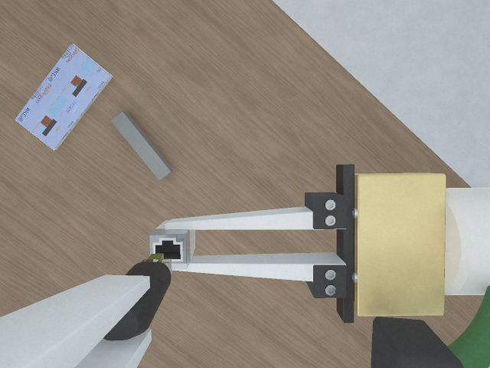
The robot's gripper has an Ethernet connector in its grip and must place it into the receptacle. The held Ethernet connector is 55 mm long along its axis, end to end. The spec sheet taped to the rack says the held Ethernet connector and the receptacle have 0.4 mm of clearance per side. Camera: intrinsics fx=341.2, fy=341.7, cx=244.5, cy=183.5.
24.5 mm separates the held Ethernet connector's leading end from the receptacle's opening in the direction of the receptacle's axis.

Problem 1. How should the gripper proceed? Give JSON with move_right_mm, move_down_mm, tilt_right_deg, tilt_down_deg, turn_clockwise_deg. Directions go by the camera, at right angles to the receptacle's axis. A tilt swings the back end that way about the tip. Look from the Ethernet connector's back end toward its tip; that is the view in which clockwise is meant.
{"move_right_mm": 0.0, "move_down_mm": 0.0, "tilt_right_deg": 0, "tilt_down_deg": 0, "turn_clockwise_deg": 0}
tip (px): (158, 266)
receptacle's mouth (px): (167, 252)
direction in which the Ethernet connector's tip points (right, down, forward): [-0.05, -0.05, 1.00]
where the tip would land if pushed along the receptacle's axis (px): (167, 252)
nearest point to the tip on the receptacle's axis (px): (158, 266)
